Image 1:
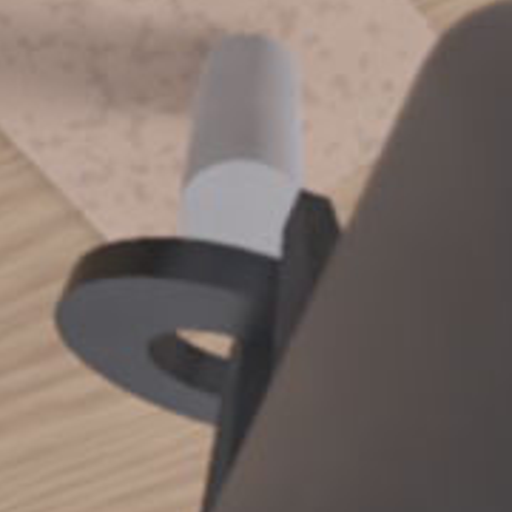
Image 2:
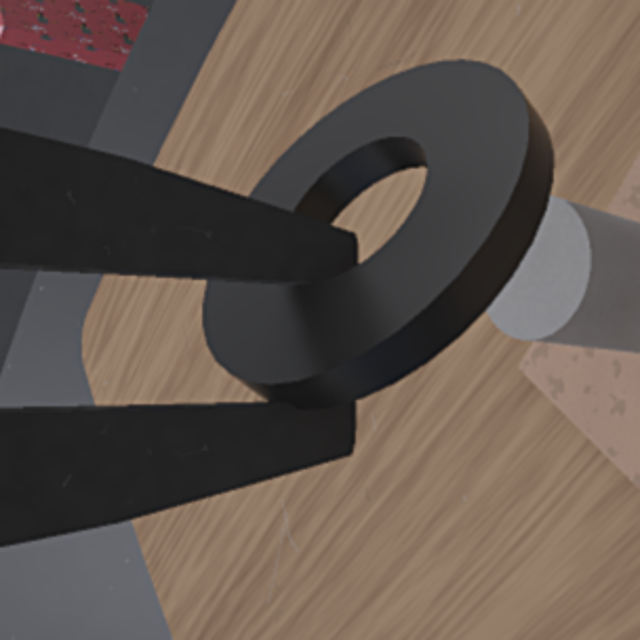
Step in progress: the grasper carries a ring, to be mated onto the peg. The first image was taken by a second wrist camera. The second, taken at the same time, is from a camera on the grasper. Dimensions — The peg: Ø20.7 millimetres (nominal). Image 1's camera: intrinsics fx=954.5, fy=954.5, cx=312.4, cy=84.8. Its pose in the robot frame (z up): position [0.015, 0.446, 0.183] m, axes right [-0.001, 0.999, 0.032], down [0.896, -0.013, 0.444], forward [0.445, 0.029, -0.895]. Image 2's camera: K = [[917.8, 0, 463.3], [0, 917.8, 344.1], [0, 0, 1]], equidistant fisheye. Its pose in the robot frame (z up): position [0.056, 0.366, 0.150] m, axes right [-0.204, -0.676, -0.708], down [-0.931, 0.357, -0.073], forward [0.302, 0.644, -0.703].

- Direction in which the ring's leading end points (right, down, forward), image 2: [0.54, 0.53, 0.66]
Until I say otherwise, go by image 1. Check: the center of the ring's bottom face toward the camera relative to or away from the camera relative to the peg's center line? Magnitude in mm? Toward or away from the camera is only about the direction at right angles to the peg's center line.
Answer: 0 mm
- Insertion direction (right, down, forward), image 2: [0.71, 0.07, 0.70]
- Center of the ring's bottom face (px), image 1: [236, 329]
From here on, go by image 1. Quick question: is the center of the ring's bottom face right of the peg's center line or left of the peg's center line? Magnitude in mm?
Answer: 0 mm
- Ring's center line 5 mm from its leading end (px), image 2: [355, 211]
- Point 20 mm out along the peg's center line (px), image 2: [426, 245]
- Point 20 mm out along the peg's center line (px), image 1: [236, 294]
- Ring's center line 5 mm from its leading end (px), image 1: [226, 363]
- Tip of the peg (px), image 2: [531, 266]
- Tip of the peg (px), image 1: [241, 215]
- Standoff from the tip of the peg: 27 mm
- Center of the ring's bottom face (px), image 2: [380, 236]
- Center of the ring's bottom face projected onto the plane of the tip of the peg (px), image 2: [530, 266]
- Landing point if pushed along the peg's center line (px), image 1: [243, 216]
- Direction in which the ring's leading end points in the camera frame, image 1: [0.22, -0.76, 0.62]
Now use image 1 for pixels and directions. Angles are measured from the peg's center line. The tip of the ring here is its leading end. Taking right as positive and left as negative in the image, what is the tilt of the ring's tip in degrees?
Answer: 12°
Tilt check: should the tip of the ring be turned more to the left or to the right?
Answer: left
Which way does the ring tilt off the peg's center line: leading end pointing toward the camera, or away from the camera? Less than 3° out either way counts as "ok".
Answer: Toward
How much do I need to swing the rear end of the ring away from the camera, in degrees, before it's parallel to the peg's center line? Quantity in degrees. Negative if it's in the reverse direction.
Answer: -26
